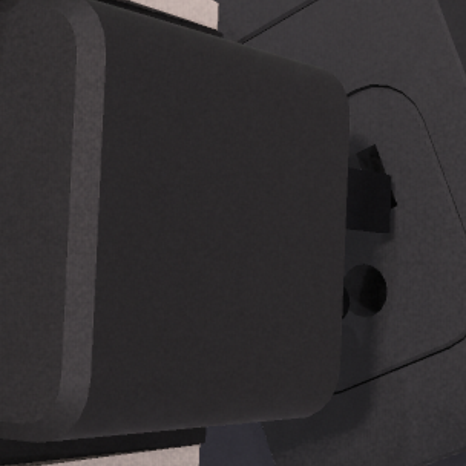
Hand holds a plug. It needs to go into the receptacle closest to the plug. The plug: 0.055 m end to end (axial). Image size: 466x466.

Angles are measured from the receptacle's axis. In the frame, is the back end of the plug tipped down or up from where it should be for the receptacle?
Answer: up
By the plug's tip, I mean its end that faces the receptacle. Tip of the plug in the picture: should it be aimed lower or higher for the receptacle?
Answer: higher
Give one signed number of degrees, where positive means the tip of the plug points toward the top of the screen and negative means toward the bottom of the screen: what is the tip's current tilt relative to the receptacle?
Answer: -5
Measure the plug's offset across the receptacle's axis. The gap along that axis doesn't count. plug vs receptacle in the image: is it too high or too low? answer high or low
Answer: low
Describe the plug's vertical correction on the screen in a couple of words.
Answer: Move it up
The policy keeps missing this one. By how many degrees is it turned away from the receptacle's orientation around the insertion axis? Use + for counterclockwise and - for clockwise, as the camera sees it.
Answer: -22°
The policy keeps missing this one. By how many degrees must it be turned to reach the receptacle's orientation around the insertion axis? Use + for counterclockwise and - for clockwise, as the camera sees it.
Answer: 22°
